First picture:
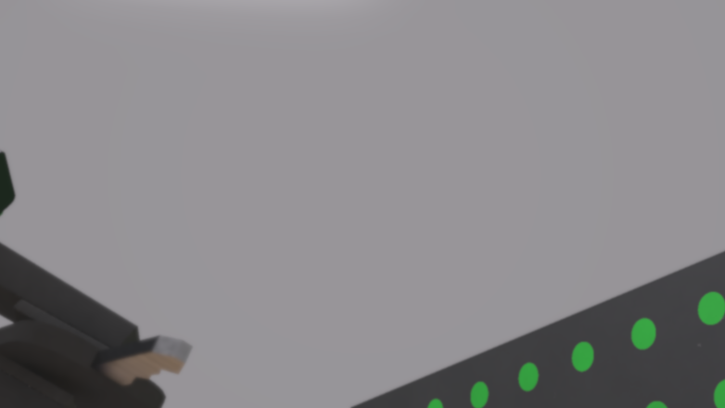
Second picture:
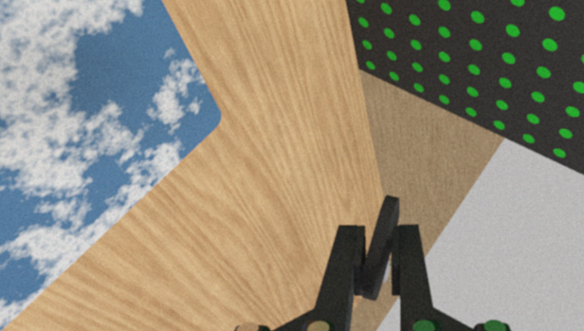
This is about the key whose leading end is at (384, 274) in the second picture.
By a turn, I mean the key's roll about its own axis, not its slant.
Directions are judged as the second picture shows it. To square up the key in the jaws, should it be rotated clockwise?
no

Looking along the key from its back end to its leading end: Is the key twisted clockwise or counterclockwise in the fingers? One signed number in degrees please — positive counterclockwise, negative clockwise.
-15.6

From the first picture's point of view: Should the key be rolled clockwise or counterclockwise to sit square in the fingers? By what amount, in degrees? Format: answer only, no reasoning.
clockwise, 15.6 deg

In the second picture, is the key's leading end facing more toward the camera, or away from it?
away
